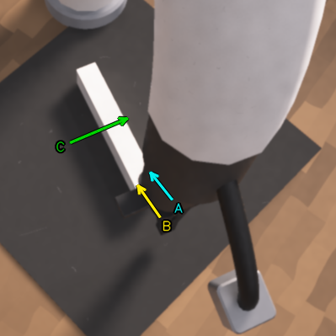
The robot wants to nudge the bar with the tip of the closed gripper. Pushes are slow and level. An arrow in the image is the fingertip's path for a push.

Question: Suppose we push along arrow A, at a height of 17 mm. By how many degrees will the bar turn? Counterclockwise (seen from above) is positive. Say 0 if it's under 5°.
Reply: 0
